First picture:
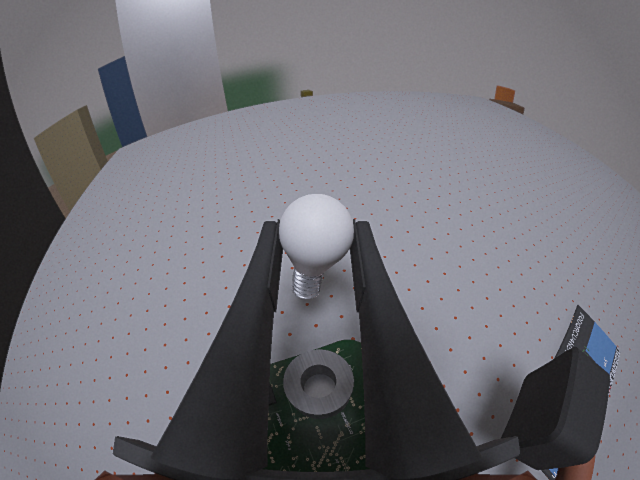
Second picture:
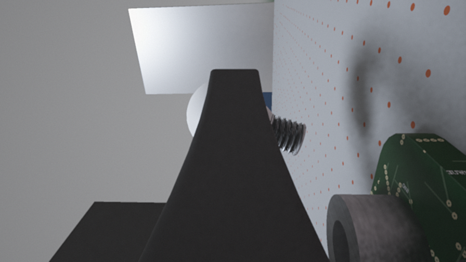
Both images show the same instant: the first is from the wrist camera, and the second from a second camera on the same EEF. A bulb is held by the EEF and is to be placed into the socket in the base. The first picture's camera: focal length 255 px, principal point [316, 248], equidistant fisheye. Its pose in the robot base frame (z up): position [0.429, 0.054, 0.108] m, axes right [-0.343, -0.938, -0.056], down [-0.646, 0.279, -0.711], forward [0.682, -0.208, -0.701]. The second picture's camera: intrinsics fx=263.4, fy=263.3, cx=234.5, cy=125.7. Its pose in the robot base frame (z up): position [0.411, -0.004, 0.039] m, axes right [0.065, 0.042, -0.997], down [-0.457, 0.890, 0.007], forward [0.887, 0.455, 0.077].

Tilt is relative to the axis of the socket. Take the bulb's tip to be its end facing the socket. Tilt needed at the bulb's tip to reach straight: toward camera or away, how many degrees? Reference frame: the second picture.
Toward, 5°
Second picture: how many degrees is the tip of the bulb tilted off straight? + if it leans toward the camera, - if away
-5°
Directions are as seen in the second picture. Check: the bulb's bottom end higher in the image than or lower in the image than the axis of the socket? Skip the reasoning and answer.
higher
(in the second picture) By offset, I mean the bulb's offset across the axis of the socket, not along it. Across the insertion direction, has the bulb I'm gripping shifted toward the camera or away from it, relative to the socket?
It has shifted away from the camera.
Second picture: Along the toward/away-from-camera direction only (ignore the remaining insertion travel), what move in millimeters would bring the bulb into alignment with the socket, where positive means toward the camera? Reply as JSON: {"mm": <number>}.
{"mm": 23.1}
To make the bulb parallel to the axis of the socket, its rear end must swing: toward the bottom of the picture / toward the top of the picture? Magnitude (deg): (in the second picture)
down, 18°
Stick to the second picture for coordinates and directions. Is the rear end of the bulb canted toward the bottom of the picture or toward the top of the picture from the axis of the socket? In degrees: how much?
up, 18°
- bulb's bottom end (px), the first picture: [305, 289]
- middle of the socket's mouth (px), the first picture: [318, 380]
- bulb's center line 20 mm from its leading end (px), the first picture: [313, 248]
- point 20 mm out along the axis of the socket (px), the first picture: [314, 362]
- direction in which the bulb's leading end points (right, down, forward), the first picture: [-0.17, 0.84, 0.51]
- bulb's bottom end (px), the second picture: [300, 140]
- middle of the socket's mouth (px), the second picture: [340, 248]
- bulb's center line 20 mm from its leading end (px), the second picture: [244, 122]
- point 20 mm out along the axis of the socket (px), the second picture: [254, 245]
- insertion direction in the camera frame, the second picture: [1.00, -0.01, -0.08]
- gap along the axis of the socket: 4.2 mm
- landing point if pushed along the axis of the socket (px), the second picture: [312, 140]
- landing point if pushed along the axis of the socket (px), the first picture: [306, 295]
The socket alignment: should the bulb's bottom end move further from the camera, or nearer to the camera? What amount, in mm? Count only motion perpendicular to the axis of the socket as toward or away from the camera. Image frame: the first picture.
nearer, 37.2 mm
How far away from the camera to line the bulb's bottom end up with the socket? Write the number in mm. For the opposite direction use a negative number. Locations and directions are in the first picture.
-37.2
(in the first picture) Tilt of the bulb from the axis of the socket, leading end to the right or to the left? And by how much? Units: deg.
left, 15°
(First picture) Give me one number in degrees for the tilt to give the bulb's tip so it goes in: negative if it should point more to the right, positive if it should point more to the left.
-15°
